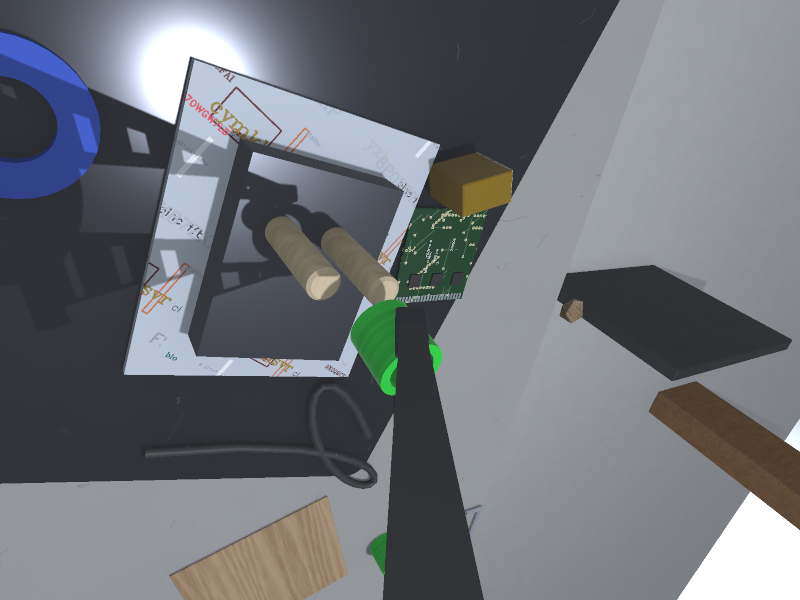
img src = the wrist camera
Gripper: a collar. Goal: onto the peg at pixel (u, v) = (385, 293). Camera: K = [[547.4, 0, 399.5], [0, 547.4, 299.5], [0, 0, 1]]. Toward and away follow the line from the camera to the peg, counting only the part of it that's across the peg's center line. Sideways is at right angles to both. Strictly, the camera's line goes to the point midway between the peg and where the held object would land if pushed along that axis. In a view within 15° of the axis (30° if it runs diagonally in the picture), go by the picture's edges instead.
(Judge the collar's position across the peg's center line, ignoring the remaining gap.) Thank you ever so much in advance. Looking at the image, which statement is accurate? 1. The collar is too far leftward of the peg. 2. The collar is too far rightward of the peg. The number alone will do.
1
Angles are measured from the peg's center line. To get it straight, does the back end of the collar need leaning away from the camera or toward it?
Toward the camera
